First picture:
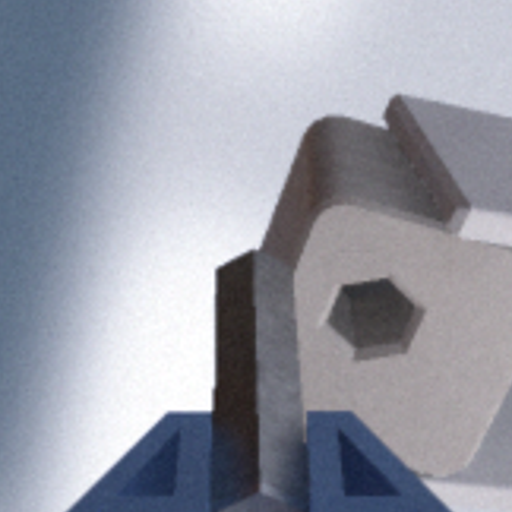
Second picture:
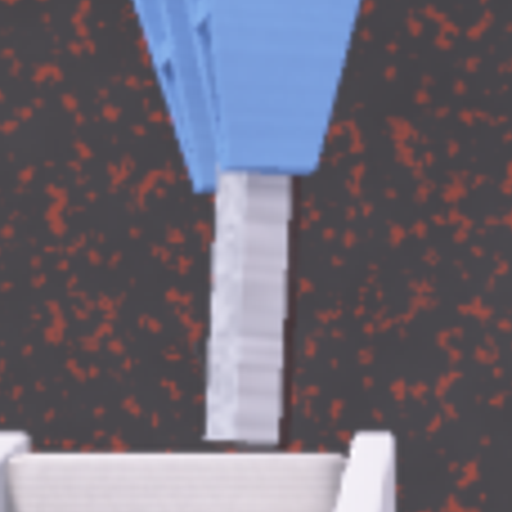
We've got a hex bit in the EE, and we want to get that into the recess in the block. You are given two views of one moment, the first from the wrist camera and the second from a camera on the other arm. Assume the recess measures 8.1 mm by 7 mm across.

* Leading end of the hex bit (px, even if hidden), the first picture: [253, 284]
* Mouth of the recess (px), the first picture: [371, 319]
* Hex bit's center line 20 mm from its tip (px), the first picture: [257, 417]
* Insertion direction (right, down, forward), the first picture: [-0.01, -0.54, 0.84]
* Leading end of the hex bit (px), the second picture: [247, 449]
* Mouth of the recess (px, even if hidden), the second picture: [220, 463]
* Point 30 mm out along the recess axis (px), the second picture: [219, 103]
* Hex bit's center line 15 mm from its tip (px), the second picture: [255, 280]
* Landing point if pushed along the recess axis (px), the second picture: [247, 470]
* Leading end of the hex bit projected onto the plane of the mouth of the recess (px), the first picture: [253, 272]
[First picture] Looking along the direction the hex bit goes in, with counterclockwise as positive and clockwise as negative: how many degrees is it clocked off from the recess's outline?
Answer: 18°
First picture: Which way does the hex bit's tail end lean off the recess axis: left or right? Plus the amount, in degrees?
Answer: 1° right
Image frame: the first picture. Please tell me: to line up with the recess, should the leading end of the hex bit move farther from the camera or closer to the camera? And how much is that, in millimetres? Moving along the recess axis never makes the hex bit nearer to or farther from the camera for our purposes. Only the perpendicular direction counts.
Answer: 5.7 mm farther
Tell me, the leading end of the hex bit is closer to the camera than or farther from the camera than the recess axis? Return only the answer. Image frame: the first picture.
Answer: Closer
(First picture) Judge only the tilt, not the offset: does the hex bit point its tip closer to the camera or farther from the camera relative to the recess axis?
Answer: Farther
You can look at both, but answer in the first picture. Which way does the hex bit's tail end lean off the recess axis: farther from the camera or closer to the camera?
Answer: Closer
